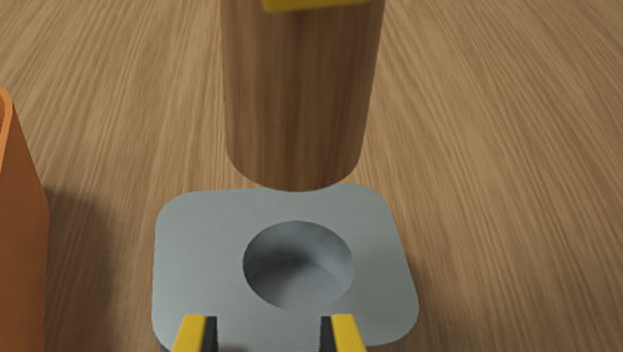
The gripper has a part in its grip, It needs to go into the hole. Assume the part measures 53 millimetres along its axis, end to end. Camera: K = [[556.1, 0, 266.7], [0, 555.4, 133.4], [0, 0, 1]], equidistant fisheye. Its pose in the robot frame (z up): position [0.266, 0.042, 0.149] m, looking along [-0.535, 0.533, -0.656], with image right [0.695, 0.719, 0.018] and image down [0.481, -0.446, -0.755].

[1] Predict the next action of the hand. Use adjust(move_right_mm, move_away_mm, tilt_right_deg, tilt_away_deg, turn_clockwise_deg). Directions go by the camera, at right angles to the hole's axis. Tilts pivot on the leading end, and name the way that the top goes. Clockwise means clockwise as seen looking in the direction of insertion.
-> adjust(3.5, 2.5, 0, 0, 0)
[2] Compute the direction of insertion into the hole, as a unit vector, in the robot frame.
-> [0.00, 0.00, -1.00]
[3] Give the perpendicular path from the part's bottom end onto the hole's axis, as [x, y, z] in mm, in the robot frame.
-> [1.1, 4.2, 0.0]
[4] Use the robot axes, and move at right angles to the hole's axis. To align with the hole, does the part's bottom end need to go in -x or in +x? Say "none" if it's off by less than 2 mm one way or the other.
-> none
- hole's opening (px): (298, 263)
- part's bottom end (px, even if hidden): (293, 149)
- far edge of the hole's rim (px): (302, 221)
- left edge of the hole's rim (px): (243, 258)
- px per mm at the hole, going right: 3.8
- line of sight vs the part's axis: 47°
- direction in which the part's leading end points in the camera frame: [-0.02, 0.75, 0.66]
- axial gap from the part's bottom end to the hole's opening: 42.3 mm
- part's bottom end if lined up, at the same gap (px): (310, 143)
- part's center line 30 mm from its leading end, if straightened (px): (301, 20)
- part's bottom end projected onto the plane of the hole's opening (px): (284, 270)
